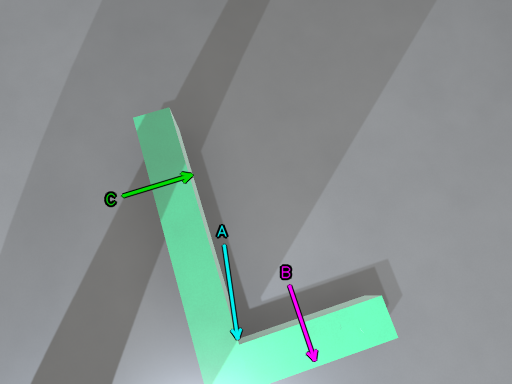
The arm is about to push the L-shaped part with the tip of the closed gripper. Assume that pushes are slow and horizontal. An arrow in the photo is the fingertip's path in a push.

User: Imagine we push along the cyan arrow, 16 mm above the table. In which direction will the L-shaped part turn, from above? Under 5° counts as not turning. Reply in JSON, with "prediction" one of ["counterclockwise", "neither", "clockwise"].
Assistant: {"prediction": "neither"}
